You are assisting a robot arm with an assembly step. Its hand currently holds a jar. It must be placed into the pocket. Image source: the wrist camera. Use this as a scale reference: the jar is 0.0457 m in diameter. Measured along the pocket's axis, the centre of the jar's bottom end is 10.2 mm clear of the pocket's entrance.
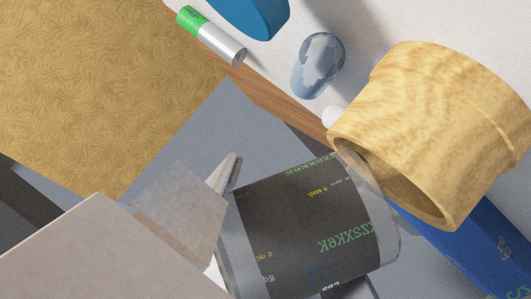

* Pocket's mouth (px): [386, 180]
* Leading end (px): [371, 202]
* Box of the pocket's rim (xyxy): [337, 140, 440, 221]
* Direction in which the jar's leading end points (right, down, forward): [0.93, -0.35, 0.08]
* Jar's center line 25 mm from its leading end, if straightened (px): [329, 253]
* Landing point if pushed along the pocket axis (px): [388, 181]
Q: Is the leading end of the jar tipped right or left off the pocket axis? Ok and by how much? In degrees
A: 27° right
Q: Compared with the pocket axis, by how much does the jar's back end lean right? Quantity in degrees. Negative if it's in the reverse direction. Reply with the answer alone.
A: -27
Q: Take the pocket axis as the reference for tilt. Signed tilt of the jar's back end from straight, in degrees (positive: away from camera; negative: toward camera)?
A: -10°
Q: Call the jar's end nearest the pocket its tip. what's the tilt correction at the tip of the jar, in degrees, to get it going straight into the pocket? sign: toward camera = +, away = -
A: +10°
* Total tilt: 29°
